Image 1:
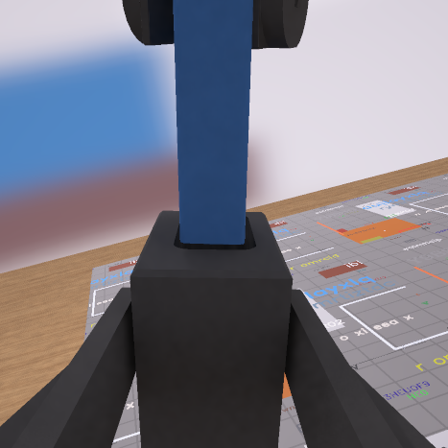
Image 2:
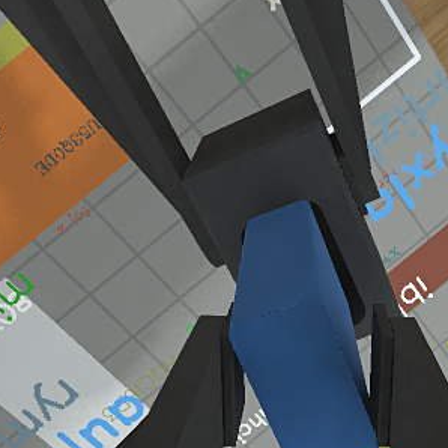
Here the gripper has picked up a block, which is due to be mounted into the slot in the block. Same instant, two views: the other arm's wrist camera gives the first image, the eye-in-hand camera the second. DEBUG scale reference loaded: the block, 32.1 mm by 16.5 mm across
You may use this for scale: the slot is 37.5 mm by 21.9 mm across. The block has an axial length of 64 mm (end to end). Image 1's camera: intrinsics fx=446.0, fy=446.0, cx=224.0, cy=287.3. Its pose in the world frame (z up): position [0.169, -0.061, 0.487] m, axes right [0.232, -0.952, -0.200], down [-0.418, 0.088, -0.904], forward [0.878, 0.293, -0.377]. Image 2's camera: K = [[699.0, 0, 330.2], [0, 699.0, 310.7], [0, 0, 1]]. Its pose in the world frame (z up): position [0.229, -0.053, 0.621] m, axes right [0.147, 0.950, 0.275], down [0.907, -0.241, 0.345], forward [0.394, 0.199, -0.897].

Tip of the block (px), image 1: (215, 225)
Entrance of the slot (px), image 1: (214, 229)
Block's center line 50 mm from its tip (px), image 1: (216, 21)
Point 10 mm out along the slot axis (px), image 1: (215, 195)
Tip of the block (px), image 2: (299, 267)
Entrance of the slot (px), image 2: (305, 276)
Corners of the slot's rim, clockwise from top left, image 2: (234, 230), (315, 195), (370, 319), (296, 349)
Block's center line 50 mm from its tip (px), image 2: (304, 356)
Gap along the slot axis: 2.4 mm
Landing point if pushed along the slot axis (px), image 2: (298, 263)
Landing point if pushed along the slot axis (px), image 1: (215, 233)
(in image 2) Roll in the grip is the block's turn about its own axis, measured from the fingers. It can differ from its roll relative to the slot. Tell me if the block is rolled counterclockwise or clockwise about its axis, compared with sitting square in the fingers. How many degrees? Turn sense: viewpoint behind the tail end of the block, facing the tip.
Counterclockwise, 21 degrees
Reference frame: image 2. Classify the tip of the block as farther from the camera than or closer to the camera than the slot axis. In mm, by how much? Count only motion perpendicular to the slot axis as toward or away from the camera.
Closer, 3.6 mm
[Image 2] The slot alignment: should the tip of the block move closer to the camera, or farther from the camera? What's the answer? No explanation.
Farther
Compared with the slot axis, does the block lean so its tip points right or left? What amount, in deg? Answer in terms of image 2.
0 degrees
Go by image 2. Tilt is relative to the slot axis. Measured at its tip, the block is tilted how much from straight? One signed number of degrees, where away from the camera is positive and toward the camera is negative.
+2°
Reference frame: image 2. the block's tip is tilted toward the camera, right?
no
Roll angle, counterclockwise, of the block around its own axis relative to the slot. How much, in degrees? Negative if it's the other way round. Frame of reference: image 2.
-3
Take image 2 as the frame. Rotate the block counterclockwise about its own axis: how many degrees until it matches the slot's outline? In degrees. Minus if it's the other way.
+3
